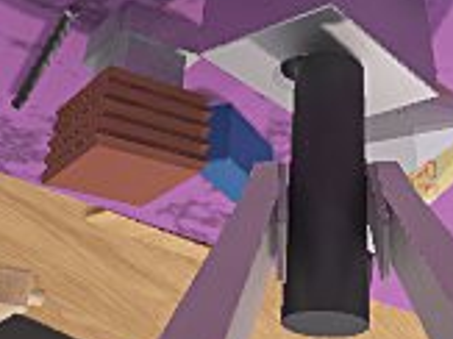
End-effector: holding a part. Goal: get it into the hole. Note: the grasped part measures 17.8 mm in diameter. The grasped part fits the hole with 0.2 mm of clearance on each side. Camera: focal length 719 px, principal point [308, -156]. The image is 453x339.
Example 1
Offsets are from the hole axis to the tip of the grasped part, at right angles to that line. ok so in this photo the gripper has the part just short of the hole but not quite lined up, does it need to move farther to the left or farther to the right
farther to the left

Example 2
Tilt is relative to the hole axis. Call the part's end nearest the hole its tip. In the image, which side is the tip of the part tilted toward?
Right

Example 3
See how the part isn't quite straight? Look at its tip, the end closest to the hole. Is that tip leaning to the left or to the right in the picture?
Right

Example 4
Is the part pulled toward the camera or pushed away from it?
pulled

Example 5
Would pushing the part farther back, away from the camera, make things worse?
No

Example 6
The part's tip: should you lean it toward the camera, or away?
toward
